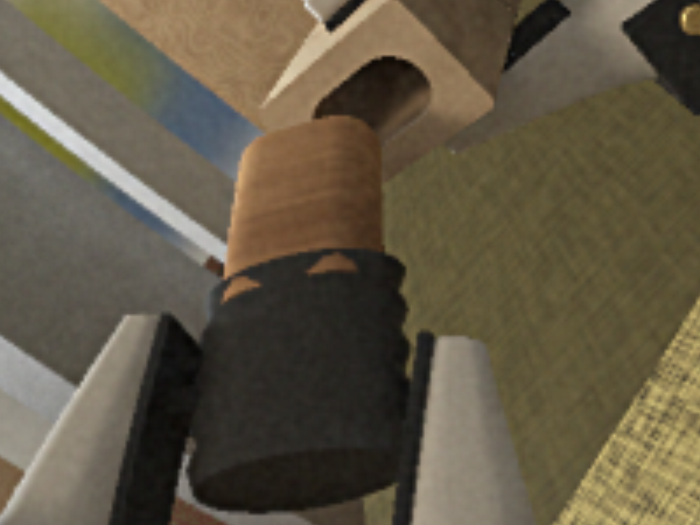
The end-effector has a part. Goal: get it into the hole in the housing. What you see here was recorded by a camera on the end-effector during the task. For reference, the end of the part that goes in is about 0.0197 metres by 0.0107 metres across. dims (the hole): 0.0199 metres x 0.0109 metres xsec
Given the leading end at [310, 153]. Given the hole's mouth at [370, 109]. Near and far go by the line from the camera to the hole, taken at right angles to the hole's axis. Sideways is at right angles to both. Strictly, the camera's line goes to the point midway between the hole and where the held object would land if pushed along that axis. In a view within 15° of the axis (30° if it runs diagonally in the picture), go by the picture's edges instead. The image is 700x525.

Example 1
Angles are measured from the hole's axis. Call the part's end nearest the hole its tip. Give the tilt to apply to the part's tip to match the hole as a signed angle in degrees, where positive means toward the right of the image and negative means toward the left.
+14.5°
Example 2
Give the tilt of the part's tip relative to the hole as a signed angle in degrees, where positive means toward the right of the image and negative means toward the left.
-14.5°
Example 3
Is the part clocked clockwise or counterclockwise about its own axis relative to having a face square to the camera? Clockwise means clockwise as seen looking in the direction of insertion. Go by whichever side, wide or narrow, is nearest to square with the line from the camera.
counterclockwise
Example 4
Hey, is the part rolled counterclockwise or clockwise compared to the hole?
clockwise
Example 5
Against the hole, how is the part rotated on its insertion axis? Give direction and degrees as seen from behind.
Clockwise 29.4°
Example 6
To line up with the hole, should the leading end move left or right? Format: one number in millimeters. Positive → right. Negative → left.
+5
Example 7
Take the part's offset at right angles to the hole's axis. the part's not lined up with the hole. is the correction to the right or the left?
to the right
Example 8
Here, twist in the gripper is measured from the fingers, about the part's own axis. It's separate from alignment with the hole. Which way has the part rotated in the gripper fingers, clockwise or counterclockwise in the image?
Counterclockwise
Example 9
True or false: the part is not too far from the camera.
False
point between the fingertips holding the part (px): [303, 342]
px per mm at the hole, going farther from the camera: 6.0
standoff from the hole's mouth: 7 mm
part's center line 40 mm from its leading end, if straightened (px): [202, 381]
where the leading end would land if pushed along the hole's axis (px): [324, 126]
